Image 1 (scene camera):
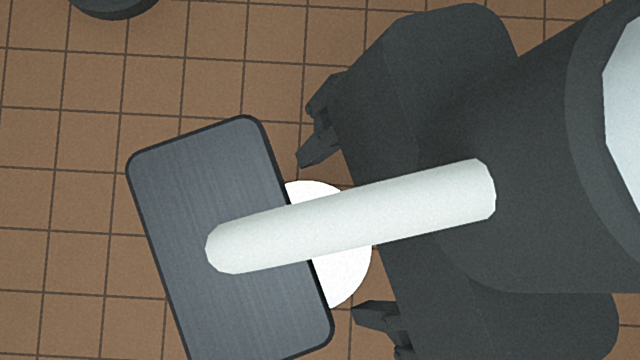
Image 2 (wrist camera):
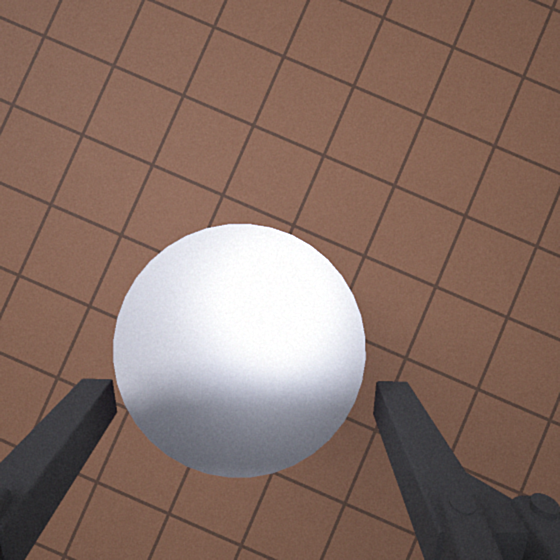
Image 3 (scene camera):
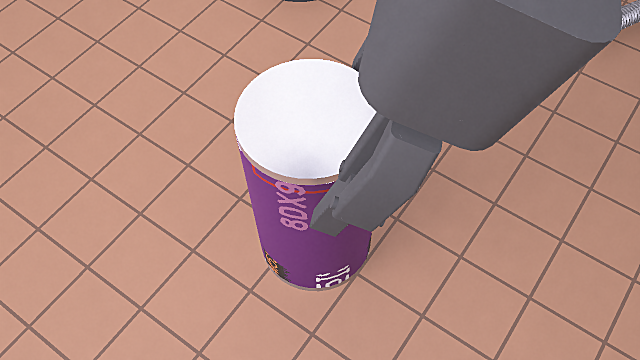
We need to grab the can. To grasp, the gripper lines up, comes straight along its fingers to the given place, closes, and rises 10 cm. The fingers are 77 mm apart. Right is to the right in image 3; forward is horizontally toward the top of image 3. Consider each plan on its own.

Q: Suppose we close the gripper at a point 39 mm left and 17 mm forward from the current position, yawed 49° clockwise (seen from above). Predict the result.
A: A finger hits the can on the way in.

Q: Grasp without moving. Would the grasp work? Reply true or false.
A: true

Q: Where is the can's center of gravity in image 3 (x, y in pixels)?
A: (313, 187)

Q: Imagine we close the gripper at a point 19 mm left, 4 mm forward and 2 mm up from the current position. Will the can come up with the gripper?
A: Yes

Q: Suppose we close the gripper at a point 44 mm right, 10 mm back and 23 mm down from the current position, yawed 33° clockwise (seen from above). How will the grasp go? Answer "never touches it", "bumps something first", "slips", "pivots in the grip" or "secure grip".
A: never touches it

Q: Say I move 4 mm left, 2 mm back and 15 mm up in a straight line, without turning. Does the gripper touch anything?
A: No

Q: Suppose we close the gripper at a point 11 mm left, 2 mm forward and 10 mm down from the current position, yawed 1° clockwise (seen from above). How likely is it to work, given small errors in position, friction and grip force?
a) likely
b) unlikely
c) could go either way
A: a

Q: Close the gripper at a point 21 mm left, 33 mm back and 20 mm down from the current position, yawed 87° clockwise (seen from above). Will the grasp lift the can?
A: No.

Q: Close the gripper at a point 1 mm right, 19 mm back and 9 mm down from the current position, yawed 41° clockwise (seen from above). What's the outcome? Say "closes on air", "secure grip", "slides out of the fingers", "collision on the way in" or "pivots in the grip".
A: slides out of the fingers

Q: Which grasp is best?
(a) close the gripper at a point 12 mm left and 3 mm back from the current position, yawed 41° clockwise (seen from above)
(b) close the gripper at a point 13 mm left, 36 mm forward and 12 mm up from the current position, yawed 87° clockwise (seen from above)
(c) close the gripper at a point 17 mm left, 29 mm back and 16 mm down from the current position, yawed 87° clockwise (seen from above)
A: (a)
